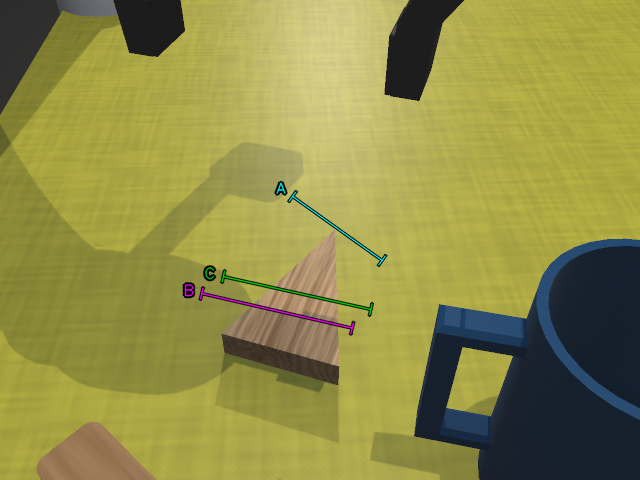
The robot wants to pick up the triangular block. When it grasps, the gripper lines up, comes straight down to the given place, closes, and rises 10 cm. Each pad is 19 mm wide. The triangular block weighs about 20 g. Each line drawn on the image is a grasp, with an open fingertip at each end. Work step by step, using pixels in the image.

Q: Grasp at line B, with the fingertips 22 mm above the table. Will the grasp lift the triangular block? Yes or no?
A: Open fingertips: (201, 293) and (352, 328)
Way in: clear.
Between the pads: nothing. They close 7 mm short of it.
Answer: No
